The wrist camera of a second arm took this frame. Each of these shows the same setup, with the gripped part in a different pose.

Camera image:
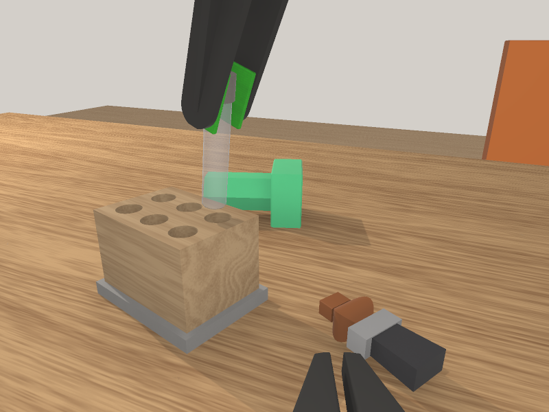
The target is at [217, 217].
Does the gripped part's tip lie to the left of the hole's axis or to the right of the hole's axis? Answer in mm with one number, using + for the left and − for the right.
+1.9

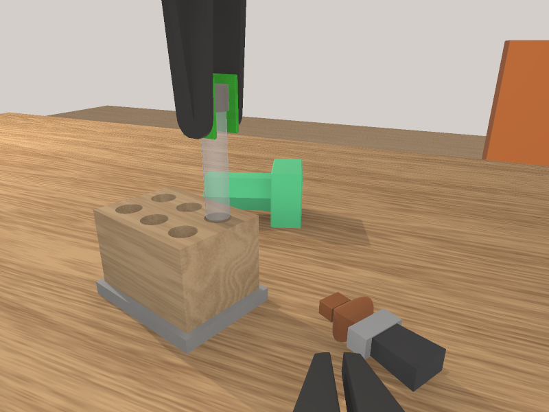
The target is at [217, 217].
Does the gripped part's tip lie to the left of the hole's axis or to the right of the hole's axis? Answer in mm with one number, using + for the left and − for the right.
0.0

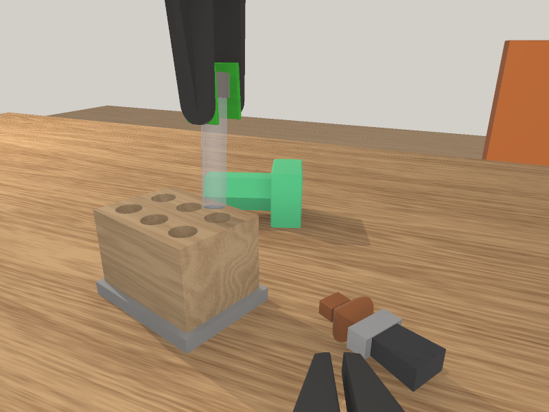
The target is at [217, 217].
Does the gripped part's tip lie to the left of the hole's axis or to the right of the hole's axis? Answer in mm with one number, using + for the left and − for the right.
+1.9

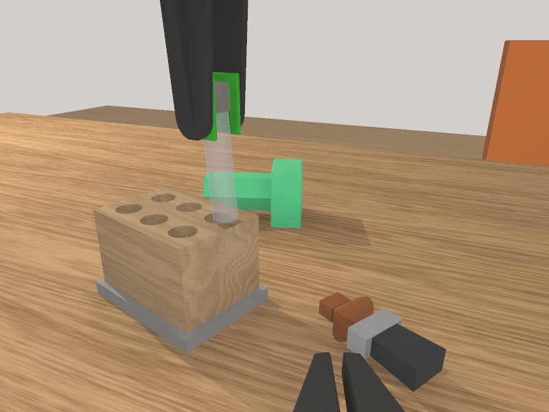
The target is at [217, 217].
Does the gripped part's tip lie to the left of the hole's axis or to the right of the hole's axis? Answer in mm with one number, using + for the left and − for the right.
-4.3

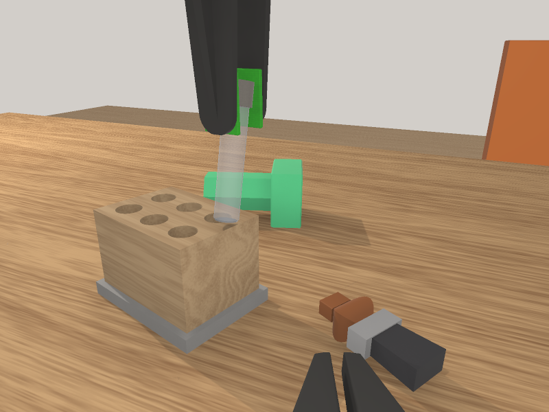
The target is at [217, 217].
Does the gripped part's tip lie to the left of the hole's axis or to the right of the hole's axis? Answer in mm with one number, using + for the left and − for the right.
-4.5

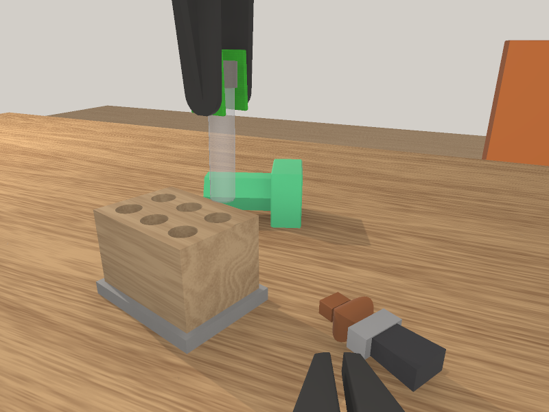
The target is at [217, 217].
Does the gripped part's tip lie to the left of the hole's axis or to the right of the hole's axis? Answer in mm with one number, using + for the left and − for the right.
-3.1

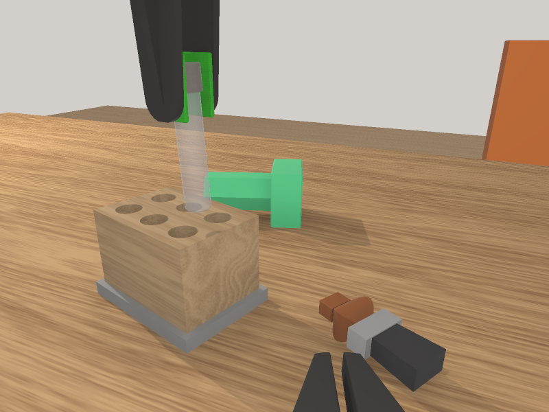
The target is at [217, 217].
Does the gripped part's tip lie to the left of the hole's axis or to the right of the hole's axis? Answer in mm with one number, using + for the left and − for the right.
+10.3

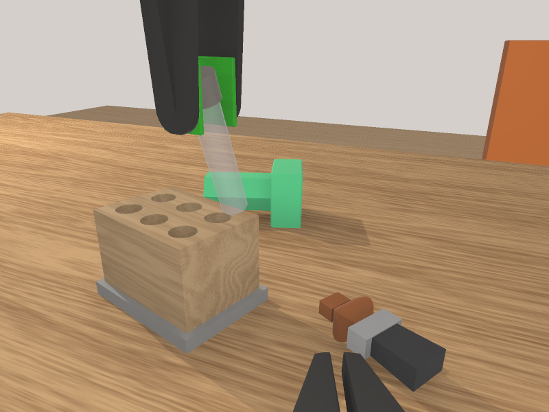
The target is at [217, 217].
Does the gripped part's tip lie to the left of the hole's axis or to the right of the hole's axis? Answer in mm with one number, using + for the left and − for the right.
-9.4
